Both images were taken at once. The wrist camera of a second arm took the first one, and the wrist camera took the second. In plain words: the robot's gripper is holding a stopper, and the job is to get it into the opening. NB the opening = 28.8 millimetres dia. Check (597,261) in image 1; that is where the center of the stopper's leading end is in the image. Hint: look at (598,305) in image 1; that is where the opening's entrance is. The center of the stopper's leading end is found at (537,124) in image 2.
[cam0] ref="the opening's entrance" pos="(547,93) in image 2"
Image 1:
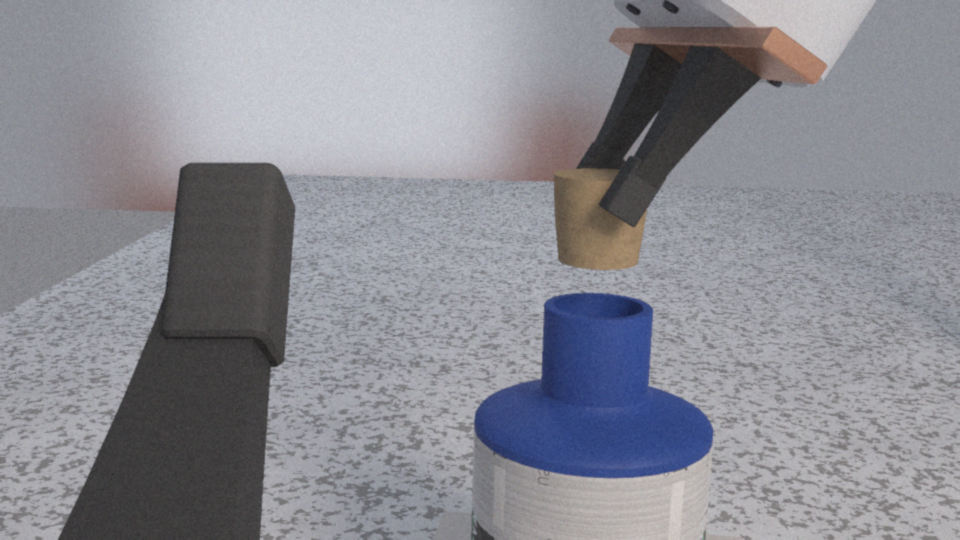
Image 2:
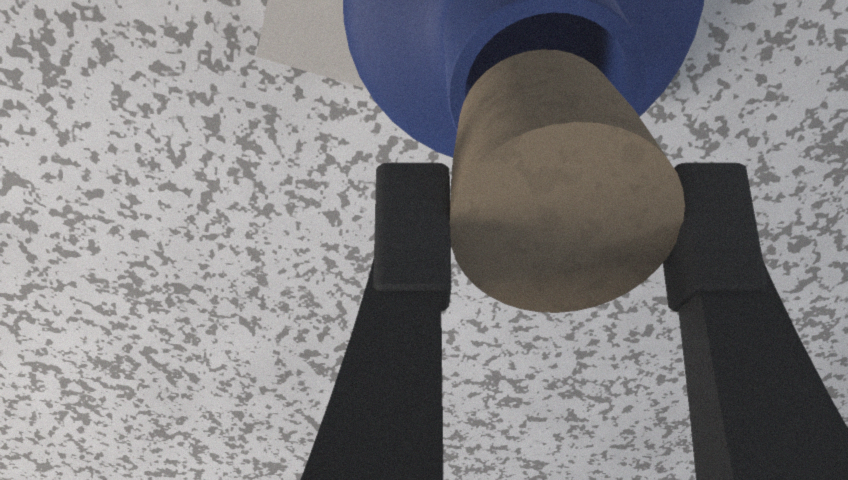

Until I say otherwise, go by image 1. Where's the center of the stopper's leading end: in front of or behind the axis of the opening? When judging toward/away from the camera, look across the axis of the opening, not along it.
In front
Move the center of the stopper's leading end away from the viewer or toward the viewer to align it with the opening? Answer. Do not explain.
Away
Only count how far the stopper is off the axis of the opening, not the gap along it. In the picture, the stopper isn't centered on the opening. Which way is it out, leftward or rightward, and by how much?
Leftward, 0.9 mm
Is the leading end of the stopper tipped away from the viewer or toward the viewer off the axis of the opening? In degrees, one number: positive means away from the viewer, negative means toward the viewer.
0
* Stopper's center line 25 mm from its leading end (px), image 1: (601,181)
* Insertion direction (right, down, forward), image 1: [-0.02, 0.97, 0.22]
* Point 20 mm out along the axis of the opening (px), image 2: (564,150)
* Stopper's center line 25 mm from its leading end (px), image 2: (562,216)
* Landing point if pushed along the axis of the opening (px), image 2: (526,82)
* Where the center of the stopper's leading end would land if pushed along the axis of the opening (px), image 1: (595,308)
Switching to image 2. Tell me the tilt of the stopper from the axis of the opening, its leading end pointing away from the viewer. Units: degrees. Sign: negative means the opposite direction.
0
